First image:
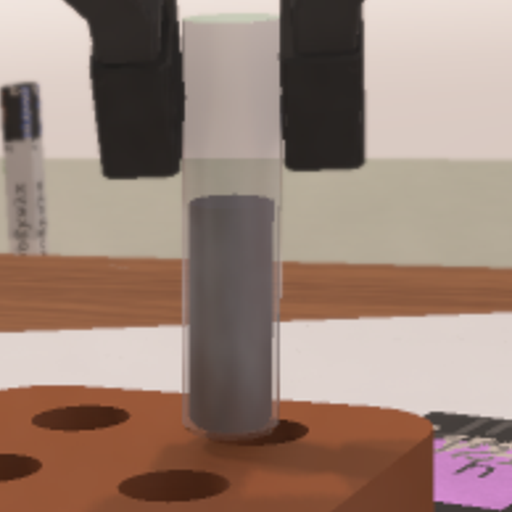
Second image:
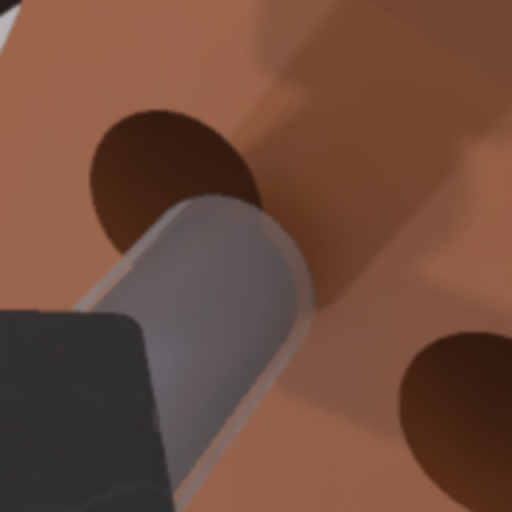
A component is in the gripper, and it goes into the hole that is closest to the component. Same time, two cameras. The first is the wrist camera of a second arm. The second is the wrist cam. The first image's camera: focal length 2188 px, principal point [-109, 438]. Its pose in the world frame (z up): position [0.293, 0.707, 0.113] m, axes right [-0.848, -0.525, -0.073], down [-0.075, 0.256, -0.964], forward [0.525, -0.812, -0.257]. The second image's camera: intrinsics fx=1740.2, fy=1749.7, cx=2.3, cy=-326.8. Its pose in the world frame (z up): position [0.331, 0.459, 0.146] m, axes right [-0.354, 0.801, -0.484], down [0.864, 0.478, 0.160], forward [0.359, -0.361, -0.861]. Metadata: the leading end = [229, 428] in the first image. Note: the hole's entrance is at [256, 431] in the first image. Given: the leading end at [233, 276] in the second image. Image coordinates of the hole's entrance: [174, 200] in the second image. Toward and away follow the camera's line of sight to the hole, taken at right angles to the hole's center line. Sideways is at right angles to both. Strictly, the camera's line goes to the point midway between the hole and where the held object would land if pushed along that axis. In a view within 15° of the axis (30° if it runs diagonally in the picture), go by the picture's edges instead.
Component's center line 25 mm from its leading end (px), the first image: [231, 242]
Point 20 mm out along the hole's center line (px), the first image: [251, 286]
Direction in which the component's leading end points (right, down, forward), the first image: [0.04, 0.96, 0.27]
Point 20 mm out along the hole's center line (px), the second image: [50, 331]
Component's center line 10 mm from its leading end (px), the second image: [179, 340]
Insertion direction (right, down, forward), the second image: [0.48, -0.16, 0.86]
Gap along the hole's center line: 2.1 mm
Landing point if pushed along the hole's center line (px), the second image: [244, 263]
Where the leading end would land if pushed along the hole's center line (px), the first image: [230, 443]
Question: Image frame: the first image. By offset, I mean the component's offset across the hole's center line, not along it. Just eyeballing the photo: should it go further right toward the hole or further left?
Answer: It should go further right.
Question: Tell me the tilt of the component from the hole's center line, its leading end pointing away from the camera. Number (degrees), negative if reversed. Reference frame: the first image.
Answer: 1
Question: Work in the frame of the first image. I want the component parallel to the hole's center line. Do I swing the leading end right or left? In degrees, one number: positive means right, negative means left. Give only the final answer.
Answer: 2
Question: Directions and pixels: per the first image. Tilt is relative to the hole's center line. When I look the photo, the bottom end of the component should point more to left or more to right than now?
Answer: right
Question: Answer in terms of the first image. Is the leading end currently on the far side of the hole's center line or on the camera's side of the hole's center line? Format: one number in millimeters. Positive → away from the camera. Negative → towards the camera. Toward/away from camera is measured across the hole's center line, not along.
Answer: -5.6
